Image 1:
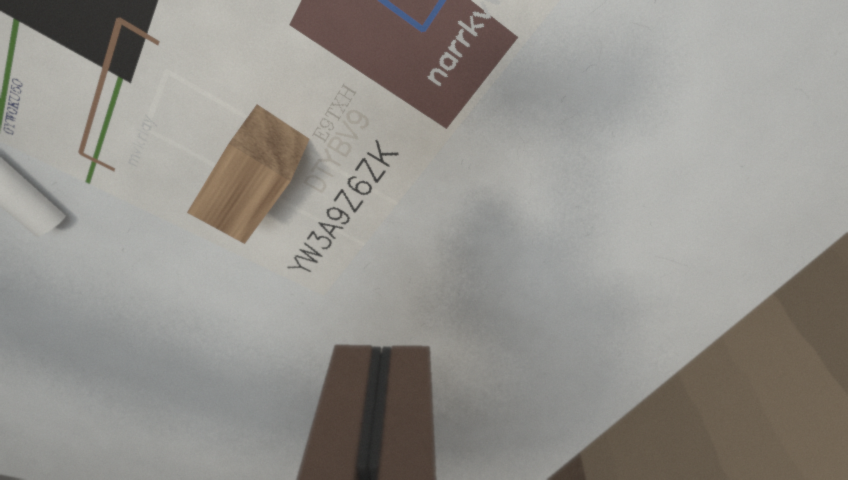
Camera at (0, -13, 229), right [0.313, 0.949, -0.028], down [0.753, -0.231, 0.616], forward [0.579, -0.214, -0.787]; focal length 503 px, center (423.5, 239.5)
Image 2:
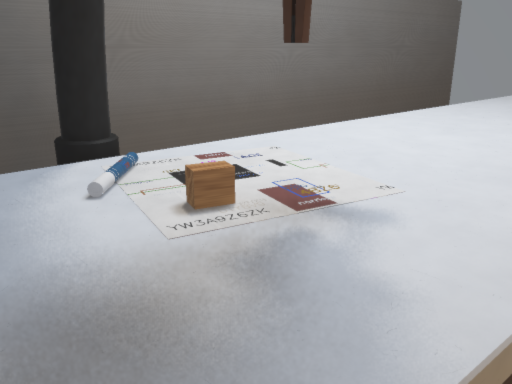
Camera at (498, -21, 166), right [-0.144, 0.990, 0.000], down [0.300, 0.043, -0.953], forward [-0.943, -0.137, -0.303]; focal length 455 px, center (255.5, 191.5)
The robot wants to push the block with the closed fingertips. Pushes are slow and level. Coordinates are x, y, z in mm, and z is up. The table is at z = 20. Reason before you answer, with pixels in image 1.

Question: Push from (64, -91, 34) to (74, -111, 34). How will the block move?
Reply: Center of mass: (250, 174)
Path: (305, 107) to (275, 143)
The line of the push goes through the center of mass.
That leaves almost no lever to turn it.
Answer: It slides along with almost no turn.
